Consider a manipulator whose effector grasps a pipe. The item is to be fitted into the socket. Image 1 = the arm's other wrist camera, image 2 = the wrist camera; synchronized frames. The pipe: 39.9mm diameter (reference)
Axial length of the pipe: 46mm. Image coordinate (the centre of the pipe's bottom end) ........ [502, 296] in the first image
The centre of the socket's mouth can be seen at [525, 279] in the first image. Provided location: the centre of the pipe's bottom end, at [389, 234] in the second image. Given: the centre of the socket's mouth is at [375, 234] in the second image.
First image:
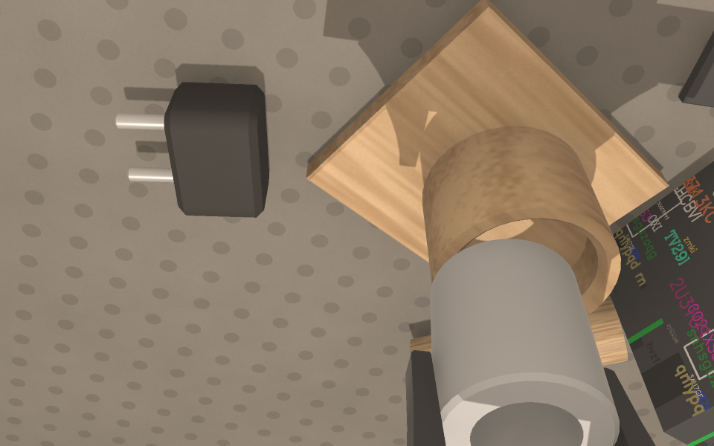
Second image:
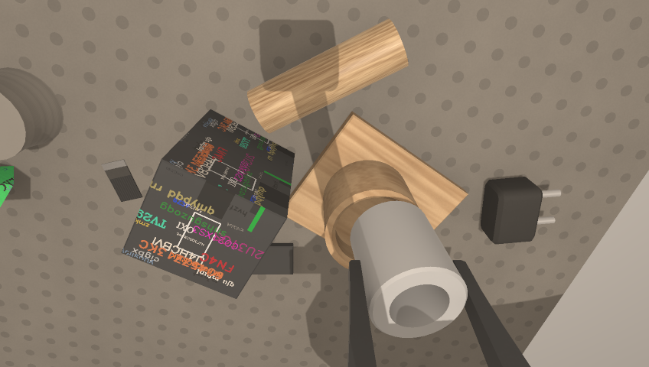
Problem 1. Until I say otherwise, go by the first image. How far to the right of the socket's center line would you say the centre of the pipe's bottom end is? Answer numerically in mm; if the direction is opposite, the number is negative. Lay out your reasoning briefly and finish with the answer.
Leading end at [502, 296], socket at [525, 279]
Gap along the axis ≈ 4.5 mm
Pushed straight in, it lands at [500, 284]
Its miss has a component of 25.6 px left
Scale that way ≈ 3.66 px/mm
Offset = 25.6 / 3.66 = 7.0 mm
=> -7.0
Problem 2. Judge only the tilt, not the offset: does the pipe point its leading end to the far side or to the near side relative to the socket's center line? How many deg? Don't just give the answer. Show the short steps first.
Leading end at [502, 296]
30 mm back along its center line: [516, 381]
If it were straight, that would be at [523, 388]
The difference has a component of 7.7 px to the near side
At about 2.45 px/mm, that's 7.7 / 2.45 = 3.1 mm
Its tail end leans asin(3.1 / 30) = 6° that way, so its leading end points to the far side
=> far side, 6 degrees
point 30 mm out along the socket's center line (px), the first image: [548, 367]
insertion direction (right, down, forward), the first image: [-0.01, -0.65, 0.76]
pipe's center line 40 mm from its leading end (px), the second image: [414, 295]
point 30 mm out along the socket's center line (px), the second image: [385, 272]
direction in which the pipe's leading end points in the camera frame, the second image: [-0.11, -0.50, 0.86]
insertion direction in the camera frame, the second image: [-0.03, -0.44, 0.90]
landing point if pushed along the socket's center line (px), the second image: [387, 229]
